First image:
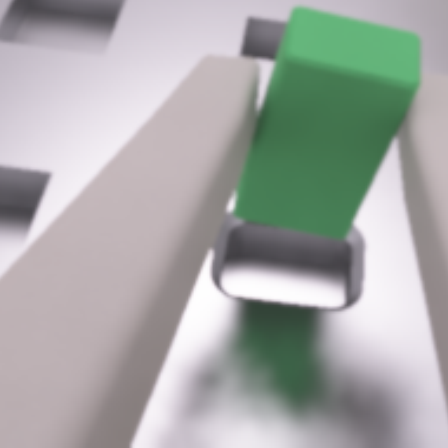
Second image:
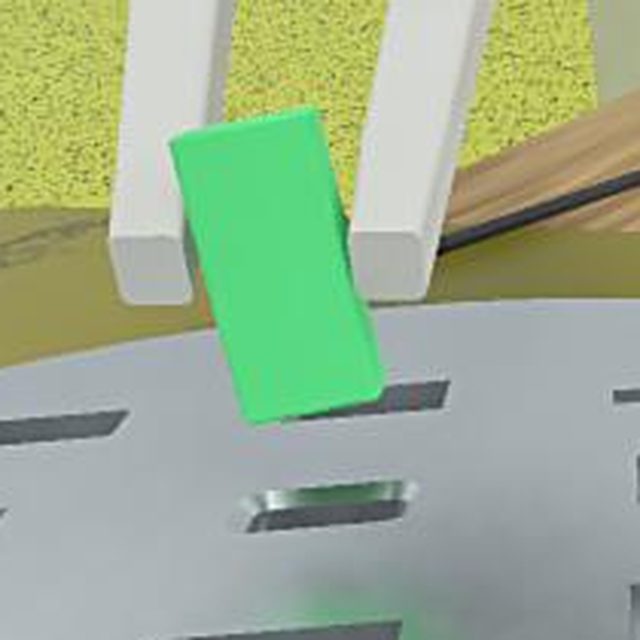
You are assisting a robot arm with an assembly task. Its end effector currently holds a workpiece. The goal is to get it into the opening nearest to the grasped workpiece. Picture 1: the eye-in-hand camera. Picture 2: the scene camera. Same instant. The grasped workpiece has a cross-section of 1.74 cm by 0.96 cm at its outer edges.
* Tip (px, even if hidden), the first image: [292, 202]
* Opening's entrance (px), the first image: [289, 256]
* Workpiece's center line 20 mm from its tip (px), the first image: [325, 120]
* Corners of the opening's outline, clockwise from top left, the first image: [231, 214], [355, 230], [351, 301], [218, 284]
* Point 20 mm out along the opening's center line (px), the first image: [304, 173]
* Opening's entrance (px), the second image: [324, 505]
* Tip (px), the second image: [317, 405]
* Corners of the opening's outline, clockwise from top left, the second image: [253, 496], [408, 483], [398, 515], [236, 529]
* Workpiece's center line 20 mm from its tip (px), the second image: [276, 249]
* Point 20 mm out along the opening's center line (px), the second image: [301, 354]
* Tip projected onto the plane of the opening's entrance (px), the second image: [332, 505]
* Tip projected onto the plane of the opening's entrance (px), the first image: [283, 255]
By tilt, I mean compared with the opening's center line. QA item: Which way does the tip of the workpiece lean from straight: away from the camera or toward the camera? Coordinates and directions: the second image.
The tip leans 5° toward the camera.
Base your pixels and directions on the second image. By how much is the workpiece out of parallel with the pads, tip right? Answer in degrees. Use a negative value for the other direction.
11
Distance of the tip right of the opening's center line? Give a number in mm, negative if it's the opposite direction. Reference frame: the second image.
1.0
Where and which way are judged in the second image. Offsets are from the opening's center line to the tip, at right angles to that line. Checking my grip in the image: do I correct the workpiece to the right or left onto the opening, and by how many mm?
Left, 1.0 mm
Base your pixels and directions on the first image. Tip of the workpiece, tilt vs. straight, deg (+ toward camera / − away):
-3°
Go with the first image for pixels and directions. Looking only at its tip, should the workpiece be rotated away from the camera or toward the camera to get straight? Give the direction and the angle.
Toward the camera, 3°
